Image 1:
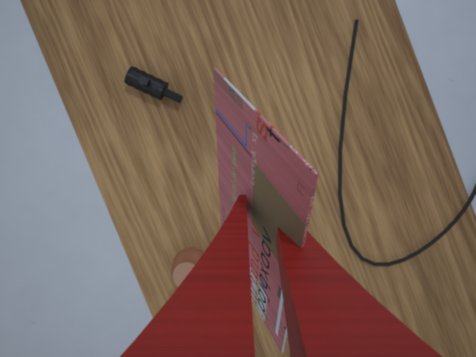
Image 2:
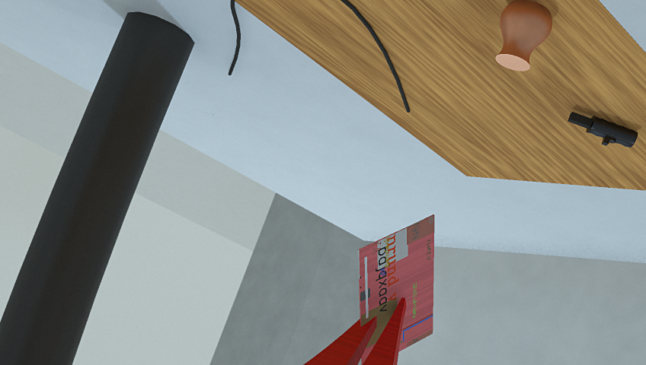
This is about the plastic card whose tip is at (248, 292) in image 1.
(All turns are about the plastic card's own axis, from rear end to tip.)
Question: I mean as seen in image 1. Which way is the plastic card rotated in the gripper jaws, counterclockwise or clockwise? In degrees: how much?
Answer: counterclockwise, 25°
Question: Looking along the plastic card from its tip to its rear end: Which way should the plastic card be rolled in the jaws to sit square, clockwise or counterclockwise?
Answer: counterclockwise
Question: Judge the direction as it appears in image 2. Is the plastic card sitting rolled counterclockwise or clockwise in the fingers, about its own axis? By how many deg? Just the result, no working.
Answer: clockwise, 25°
